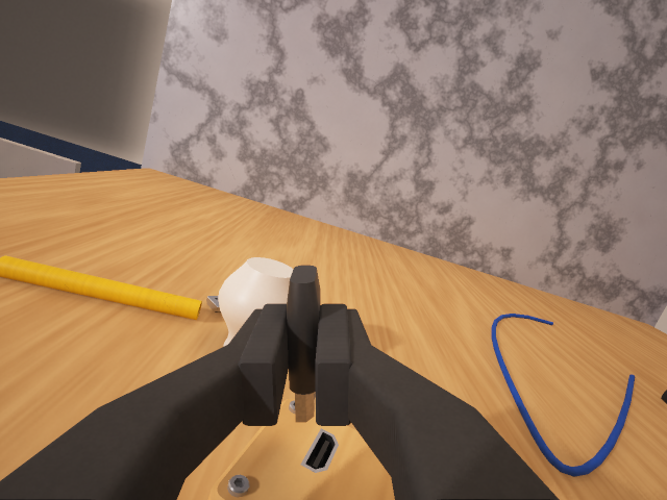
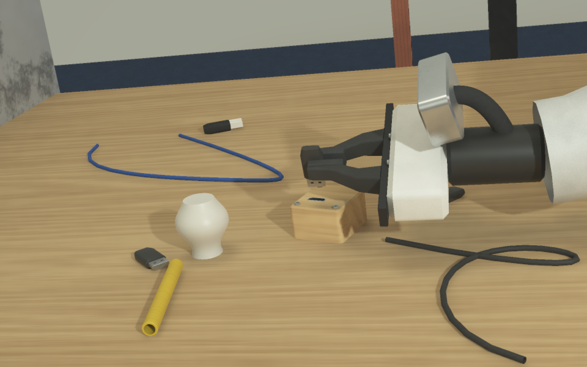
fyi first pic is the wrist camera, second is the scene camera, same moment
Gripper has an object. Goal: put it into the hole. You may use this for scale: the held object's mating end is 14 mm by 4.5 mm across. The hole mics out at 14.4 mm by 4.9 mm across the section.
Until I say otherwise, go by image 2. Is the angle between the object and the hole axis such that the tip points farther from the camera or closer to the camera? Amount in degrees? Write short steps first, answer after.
If it were straight, the object would be seen about 70° from end-on
It's seen about 53° from end-on
Its upper end leans 70 - 53 = 17° closer to the camera, so its tip points farther from the camera
So: 17 deg farther
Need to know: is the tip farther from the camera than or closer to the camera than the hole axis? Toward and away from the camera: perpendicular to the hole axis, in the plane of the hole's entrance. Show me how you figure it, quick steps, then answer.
Image 2: tip at [317, 185], hole at [317, 199]
Image 1: tip at [306, 404], hole at [322, 451]
Let g be the gap along the axis, d the offset away from image 2's camera, and s the offset to the right in image 2
s ≈ 1.4 mm
In image 2 it looks 11.2 mm out along the axis: 0.93 g + 0.36 d = 11.2
In image 1 it looks -8.1 mm across the axis (right is positive): 0.91 d + 0.41 s = -8.1
Solving: g = 15.7 mm, d = -9.5 mm
So: Closer
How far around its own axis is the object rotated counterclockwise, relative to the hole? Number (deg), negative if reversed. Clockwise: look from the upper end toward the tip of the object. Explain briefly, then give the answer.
Across its tip, its midline runs from [308, 185] to [325, 184]
Matched to the hole, that would run from [309, 183] to [325, 186]
So it's rolled about 19° counterclockwise
So: 19
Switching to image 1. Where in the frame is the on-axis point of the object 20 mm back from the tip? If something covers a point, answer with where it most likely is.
[305, 336]
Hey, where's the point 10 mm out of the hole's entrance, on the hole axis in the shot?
[332, 422]
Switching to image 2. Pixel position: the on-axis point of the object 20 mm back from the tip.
[313, 164]
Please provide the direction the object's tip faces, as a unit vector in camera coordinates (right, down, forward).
[0.16, 0.78, 0.61]
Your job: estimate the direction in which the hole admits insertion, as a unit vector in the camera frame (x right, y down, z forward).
[0.12, 0.93, 0.35]
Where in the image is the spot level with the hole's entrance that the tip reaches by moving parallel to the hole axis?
[319, 203]
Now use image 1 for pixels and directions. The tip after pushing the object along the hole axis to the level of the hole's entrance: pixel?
[290, 451]
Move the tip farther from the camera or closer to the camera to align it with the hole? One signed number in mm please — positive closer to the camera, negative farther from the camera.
-4.8
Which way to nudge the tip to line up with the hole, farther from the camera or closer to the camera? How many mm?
4.8 mm farther
